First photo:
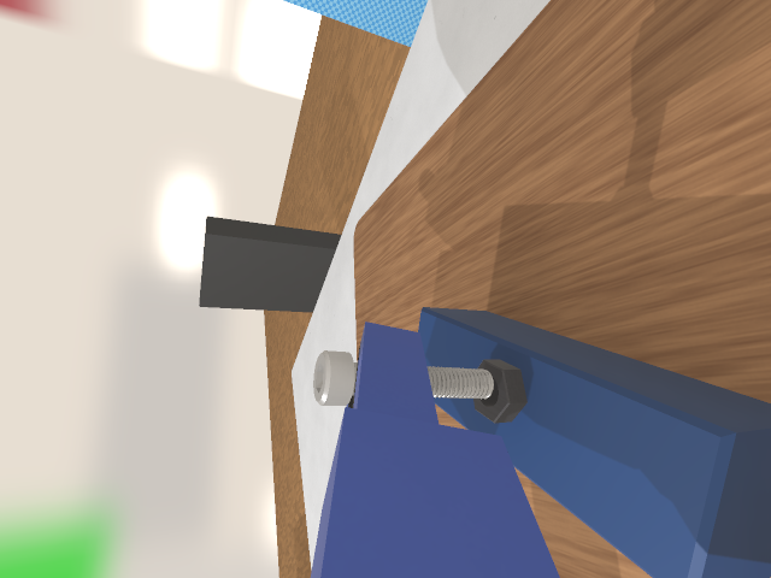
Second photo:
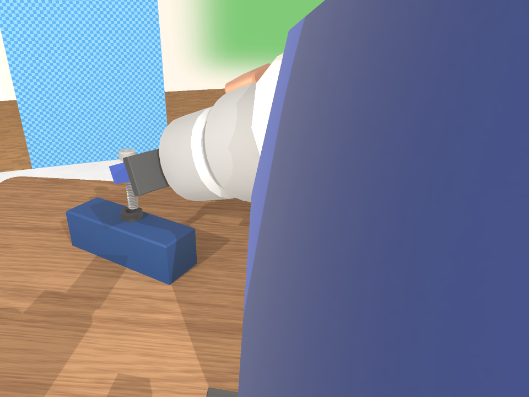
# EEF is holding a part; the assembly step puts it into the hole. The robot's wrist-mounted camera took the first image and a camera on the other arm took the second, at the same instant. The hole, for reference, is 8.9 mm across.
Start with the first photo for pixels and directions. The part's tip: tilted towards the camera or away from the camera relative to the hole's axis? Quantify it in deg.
towards, 1.2°
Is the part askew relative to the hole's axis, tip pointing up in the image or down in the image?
down
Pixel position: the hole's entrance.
(487, 390)
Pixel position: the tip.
(485, 384)
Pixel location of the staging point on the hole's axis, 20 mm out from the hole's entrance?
(425, 393)
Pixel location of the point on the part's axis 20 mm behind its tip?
(420, 381)
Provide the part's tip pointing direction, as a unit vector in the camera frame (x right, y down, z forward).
[0.91, 0.12, 0.39]
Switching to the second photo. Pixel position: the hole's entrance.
(131, 210)
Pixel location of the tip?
(133, 207)
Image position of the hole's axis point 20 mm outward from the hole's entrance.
(128, 187)
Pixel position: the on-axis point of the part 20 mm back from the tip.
(130, 183)
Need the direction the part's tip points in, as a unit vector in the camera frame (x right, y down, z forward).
[-0.01, 0.93, 0.37]
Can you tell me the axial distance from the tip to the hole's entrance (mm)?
1.8 mm
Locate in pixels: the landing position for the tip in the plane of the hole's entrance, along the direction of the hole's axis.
(133, 209)
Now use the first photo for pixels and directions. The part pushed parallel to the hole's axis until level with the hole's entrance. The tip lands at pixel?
(490, 383)
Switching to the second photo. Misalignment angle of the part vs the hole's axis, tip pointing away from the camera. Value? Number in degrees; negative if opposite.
-3.4
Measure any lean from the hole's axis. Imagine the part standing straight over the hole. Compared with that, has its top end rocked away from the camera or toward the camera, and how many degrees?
Away from the camera, 3.4 degrees.
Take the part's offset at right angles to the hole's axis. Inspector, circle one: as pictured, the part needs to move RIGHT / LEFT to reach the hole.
Left
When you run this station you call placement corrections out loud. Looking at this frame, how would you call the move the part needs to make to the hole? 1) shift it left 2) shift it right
1
